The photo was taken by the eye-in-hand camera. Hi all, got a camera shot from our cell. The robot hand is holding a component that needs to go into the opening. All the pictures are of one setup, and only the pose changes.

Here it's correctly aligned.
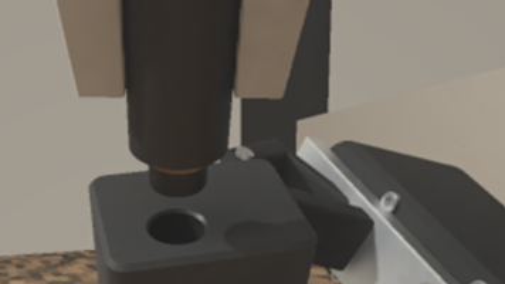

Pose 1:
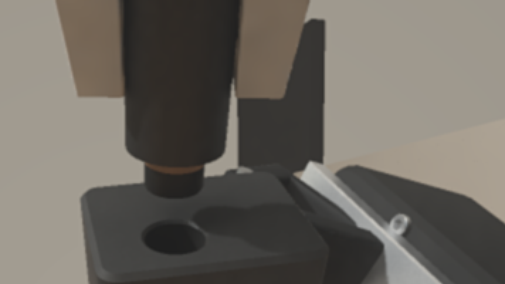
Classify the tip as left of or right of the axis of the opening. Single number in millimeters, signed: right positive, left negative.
-0.4
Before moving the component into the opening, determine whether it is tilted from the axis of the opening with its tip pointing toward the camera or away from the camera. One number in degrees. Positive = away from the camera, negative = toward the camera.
-0.7
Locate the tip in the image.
(173, 185)
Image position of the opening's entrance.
(175, 236)
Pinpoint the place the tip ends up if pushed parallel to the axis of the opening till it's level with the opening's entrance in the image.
(173, 214)

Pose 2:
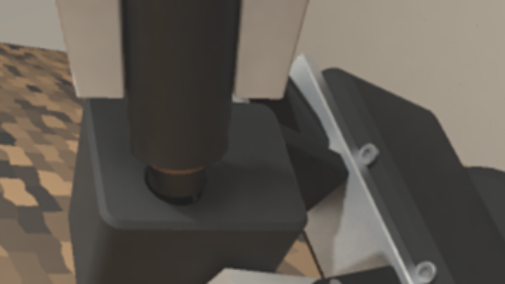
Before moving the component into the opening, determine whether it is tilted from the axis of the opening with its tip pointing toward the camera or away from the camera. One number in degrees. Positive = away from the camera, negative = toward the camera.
-12.7
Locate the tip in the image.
(177, 182)
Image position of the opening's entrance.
(175, 180)
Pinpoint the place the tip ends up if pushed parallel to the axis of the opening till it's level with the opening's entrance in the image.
(175, 189)

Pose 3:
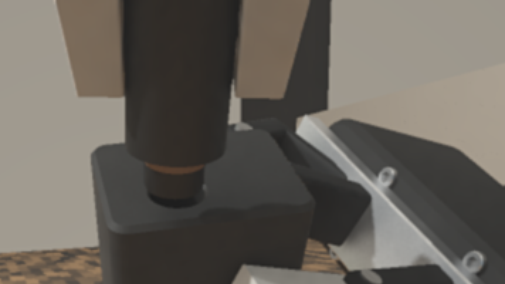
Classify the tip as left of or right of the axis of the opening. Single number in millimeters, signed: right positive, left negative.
-0.6
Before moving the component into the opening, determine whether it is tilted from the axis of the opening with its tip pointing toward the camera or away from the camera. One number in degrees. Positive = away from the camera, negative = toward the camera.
-5.7
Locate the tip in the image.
(173, 186)
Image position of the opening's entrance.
(177, 191)
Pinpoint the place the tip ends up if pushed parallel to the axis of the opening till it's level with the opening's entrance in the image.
(173, 216)

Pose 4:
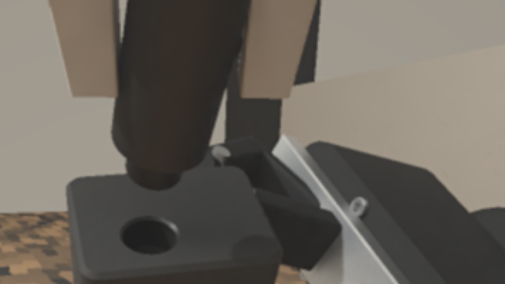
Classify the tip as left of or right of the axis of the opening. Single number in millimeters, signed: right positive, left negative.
+0.1
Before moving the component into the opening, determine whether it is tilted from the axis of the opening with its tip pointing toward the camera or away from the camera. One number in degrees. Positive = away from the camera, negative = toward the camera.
+7.6
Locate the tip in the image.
(153, 171)
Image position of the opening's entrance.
(149, 234)
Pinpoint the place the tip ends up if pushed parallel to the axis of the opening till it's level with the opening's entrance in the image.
(150, 229)

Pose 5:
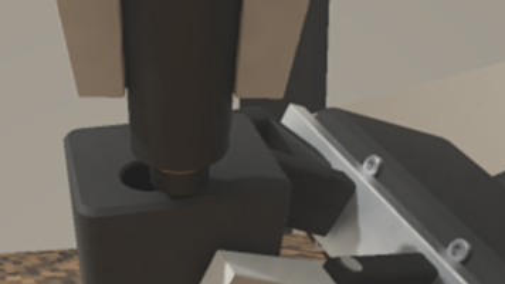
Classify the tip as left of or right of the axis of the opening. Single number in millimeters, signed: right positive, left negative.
+5.0
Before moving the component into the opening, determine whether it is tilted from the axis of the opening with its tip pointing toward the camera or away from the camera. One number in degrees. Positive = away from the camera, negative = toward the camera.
+3.7
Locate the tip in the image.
(179, 179)
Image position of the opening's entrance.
(150, 174)
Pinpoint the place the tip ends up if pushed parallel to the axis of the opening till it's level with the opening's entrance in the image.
(179, 189)

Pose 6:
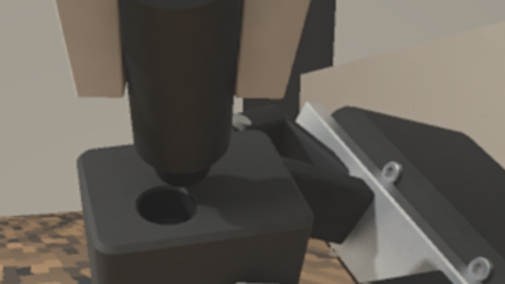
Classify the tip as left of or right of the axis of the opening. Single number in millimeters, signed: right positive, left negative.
+2.4
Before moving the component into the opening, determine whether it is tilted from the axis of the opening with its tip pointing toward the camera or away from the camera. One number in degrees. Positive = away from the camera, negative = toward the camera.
+13.4
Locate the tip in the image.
(182, 166)
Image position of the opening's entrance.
(167, 204)
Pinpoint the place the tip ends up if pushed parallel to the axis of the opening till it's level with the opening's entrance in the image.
(182, 184)

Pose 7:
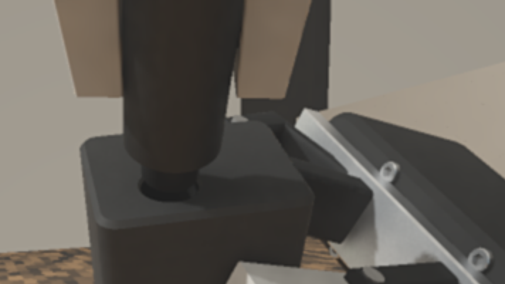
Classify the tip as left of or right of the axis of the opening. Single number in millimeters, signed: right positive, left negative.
0.0
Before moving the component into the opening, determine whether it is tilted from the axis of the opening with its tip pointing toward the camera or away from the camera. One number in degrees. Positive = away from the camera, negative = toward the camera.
+9.3
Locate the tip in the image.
(169, 173)
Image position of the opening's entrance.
(169, 184)
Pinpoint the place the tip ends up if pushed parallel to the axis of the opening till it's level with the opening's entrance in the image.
(169, 184)
